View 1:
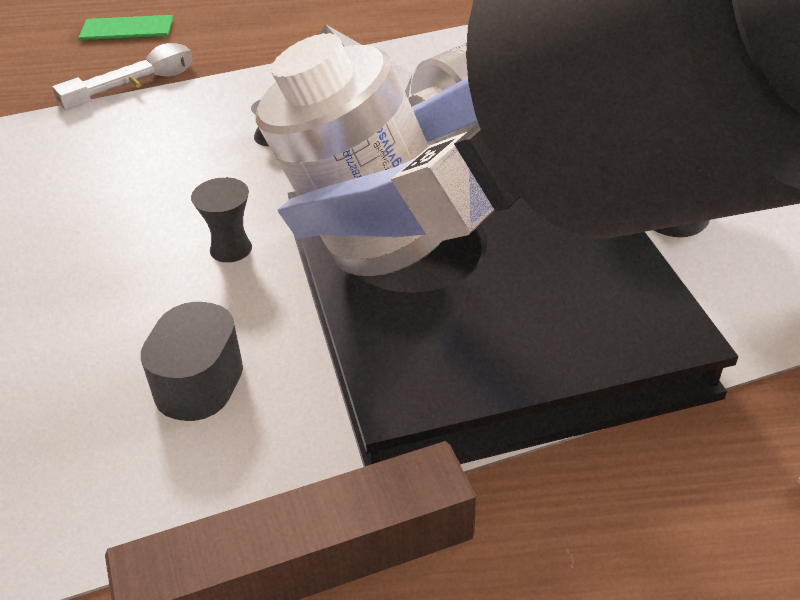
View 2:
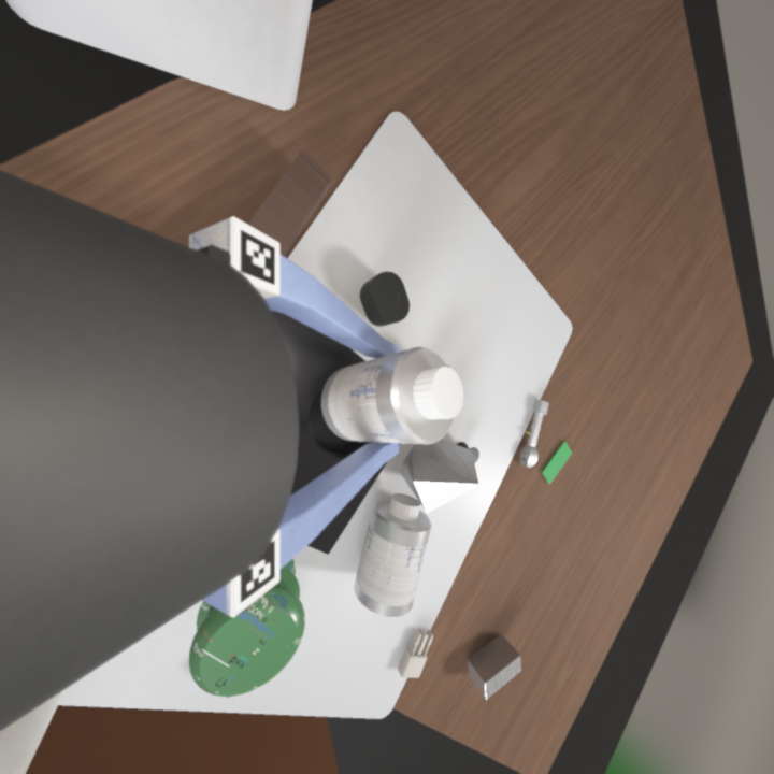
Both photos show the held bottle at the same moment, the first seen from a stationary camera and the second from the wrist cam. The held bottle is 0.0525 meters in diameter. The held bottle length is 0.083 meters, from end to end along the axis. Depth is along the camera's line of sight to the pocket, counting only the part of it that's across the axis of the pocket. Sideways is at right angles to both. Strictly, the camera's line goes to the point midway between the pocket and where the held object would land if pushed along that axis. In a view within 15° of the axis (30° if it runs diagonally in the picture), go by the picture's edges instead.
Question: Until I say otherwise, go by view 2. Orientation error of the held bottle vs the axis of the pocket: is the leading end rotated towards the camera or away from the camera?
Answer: towards
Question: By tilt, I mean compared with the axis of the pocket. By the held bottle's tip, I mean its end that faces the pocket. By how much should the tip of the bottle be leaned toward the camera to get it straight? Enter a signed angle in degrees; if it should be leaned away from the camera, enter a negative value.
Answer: -10°
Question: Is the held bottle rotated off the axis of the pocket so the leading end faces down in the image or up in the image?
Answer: down
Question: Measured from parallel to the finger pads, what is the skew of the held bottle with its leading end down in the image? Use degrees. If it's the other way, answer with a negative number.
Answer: +6
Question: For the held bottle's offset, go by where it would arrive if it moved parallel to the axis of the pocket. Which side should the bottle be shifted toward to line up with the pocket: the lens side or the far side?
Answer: the far side
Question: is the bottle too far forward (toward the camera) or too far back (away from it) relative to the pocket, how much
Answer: too far forward, 9.0 mm
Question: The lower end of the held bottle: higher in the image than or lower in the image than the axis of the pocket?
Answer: higher
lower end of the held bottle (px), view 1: [394, 233]
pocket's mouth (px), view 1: [413, 242]
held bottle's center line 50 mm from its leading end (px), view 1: [343, 132]
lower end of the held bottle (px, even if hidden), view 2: [352, 403]
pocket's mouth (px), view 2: [349, 419]
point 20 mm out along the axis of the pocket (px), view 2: [357, 424]
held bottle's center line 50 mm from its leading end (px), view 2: [402, 397]
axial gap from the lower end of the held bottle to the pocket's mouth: 15.4 mm
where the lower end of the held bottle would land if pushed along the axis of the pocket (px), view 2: [346, 400]
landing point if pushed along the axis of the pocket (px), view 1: [395, 262]
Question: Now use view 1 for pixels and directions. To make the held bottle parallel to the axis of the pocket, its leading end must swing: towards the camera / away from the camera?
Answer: away
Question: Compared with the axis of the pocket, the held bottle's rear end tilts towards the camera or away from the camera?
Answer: away
